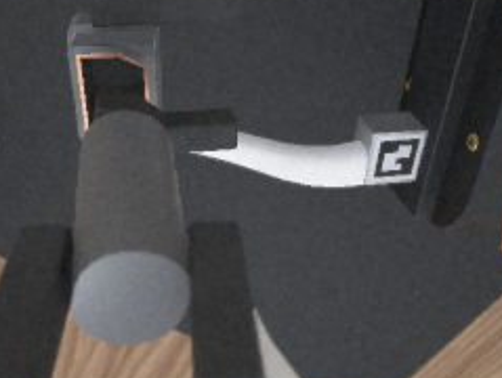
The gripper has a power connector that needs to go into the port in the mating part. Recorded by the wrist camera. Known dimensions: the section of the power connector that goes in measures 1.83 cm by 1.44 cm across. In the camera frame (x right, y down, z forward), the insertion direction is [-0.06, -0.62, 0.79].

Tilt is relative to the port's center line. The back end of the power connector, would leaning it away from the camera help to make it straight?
No
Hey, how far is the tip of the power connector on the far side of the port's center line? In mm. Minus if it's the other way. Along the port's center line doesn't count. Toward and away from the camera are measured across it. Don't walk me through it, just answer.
-0.6
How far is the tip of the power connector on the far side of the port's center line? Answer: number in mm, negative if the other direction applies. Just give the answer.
-0.6
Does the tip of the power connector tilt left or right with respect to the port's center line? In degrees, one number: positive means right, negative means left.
-3
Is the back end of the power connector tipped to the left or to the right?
right
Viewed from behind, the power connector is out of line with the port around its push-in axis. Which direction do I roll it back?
Counterclockwise
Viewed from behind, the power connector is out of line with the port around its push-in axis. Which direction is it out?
Clockwise
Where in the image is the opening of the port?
(115, 95)
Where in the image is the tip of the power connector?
(124, 131)
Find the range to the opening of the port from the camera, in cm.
14.9 cm
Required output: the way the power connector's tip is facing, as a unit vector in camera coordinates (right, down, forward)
[-0.11, -0.68, 0.73]
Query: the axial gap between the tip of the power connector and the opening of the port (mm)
20.7 mm
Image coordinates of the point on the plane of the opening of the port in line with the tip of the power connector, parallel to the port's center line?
(127, 94)
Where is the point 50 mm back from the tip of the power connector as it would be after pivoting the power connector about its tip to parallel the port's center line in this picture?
(114, 279)
